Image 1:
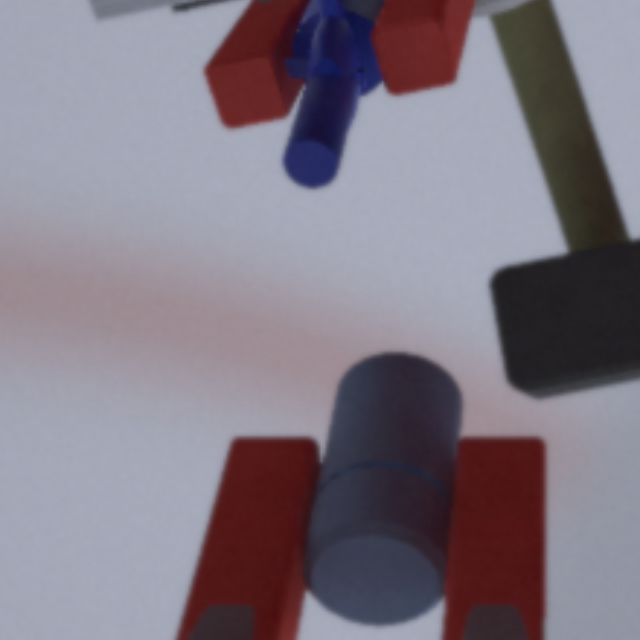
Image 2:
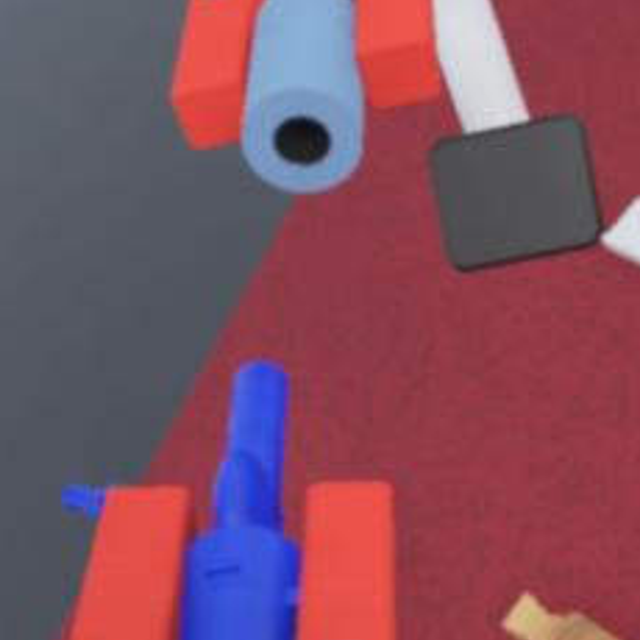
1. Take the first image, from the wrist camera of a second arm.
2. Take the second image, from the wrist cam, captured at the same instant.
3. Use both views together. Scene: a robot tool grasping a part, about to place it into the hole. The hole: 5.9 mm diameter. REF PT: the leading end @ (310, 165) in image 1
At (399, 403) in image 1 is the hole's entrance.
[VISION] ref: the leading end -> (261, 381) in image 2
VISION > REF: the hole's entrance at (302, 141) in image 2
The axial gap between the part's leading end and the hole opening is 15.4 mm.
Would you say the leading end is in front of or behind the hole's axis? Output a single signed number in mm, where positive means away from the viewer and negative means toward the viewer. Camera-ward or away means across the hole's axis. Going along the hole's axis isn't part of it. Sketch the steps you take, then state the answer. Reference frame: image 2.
Image 2: leading end at (261, 381), hole at (302, 141)
Image 1: leading end at (310, 165), hole at (399, 403)
Let g be the gap along the axis, d the offset away from image 2's camera, and s the offset to the right in image 2
s ≈ -2.2 mm
In image 2 it looks 24.8 mm out along the axis: 0.53 g + 0.85 d + 0.01 s = 24.8
In image 1 it looks -11.8 mm across the axis (right is positive): -0.5 d + 0.86 s = -11.8
Solving: g = 15.1 mm, d = 19.8 mm
=> 19.8
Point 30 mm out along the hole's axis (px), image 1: (422, 239)
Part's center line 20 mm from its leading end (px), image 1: (335, 75)
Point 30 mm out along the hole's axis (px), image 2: (289, 328)
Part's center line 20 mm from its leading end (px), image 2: (249, 523)
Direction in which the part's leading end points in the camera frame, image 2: [-0.02, -0.69, 0.73]
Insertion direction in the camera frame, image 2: [-0.02, -0.69, 0.73]
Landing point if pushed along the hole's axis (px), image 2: (269, 289)
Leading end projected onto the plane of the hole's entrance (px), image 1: (287, 249)
